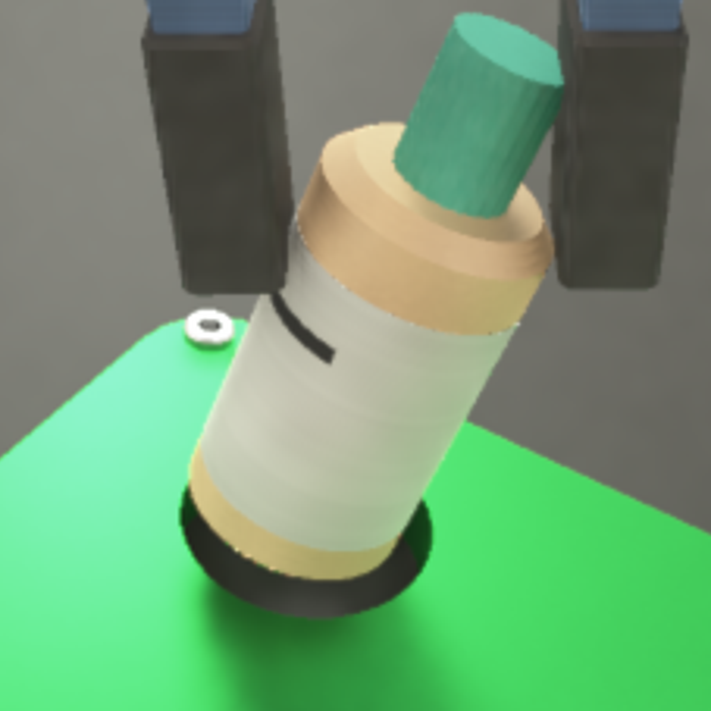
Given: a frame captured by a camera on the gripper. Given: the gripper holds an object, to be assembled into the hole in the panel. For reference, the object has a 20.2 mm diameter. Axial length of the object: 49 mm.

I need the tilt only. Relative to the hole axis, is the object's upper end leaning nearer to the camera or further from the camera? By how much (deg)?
further, 5 degrees
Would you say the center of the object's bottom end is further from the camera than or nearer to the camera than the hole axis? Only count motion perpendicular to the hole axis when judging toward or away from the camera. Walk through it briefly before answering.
Leading end at [288, 512], hole at [308, 518]
Gap along the axis ≈ 2.6 mm
Pushed straight in, it lands at [284, 531]
Its miss has a component of 17.1 px nearer to the camera
Scale that way ≈ 7.68 px/mm
Offset = 17.1 / 7.68 = 2.2 mm
Answer: nearer
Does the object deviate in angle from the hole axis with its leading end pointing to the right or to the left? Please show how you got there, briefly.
Leading end at [288, 512]
30 mm back along its center line: [414, 255]
If it were straight, that would be at [335, 250]
The difference has a component of 78.8 px to the right
At about 12.46 px/mm, that's 78.8 / 12.46 = 6.3 mm
Its upper end leans asin(6.3 / 30) = 12° that way, so its leading end points to the left
Answer: left
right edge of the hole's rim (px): [433, 539]
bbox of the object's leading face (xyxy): [204, 452, 368, 577]
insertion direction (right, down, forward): [-0.22, 0.76, 0.61]
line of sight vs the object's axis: 51 degrees
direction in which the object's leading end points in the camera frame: [-0.42, 0.76, 0.50]
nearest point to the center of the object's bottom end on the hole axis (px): [312, 499]
